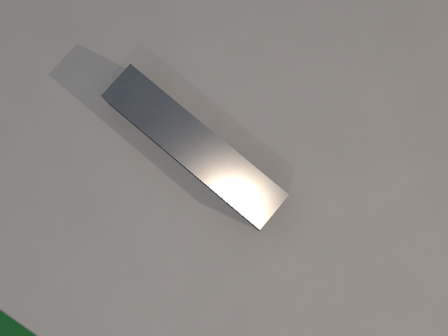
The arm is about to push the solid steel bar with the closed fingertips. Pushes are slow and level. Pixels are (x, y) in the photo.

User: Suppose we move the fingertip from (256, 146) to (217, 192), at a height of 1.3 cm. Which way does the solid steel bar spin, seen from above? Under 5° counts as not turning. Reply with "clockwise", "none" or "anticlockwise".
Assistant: clockwise
